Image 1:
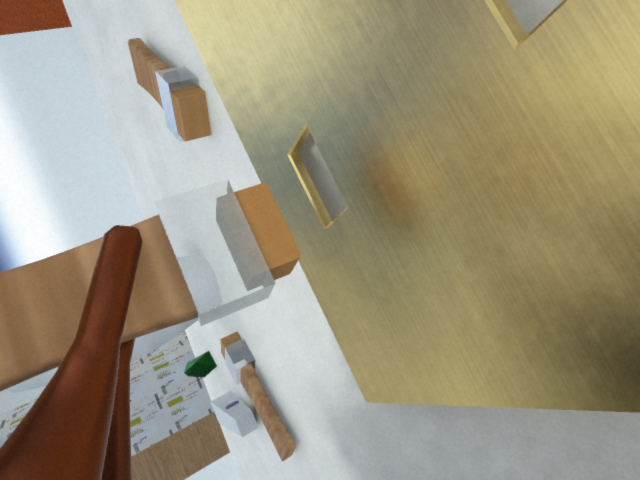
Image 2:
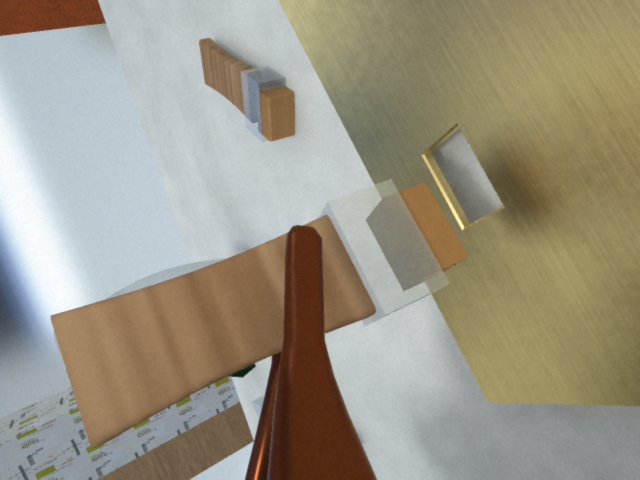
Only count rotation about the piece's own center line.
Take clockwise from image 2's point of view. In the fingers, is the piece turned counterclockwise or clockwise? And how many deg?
8 degrees clockwise
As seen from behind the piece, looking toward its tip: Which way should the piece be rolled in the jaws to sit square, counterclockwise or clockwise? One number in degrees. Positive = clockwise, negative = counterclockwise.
-8
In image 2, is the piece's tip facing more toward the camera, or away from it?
away
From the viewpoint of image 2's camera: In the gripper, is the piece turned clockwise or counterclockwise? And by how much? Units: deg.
8 degrees clockwise
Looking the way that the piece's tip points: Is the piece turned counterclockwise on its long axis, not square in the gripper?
no
